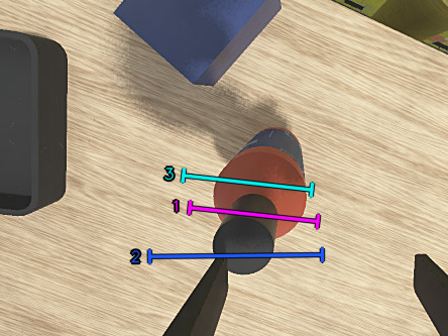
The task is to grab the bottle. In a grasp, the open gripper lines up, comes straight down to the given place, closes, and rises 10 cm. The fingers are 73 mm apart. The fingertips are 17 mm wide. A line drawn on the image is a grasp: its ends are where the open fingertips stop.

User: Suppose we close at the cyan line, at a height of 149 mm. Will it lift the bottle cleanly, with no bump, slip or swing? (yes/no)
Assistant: no
